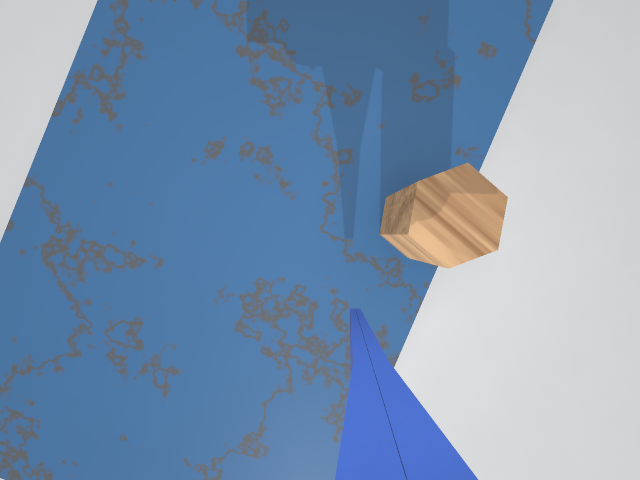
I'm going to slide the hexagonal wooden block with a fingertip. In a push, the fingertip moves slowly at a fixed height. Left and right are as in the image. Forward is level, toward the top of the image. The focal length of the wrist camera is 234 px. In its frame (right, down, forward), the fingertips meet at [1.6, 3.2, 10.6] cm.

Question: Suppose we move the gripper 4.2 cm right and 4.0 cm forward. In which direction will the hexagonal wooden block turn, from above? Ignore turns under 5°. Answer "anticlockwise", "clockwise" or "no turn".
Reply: anticlockwise

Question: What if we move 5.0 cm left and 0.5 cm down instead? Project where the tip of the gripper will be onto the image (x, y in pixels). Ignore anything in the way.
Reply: [246, 308]

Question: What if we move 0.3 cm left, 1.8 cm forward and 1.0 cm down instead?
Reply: [344, 267]

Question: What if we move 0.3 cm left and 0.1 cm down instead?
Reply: [348, 310]

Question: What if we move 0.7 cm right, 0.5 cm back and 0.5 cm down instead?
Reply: [368, 318]
